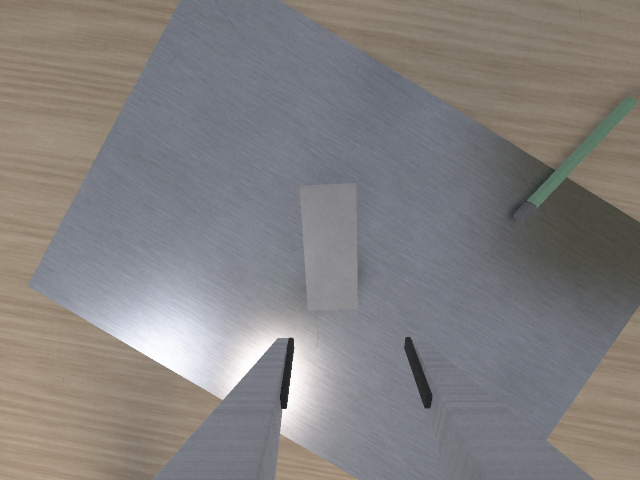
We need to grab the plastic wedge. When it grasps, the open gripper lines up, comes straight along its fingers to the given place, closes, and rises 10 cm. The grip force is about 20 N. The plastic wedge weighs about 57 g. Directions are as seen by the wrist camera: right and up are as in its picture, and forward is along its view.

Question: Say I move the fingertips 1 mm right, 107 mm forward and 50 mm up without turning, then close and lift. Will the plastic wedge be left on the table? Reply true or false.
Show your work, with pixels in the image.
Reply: Open fingertips: [307, 233] and [368, 233]
Their height above the table: 9 mm
Way in: a finger hits the plastic wedge at [305, 241].
Answer: true
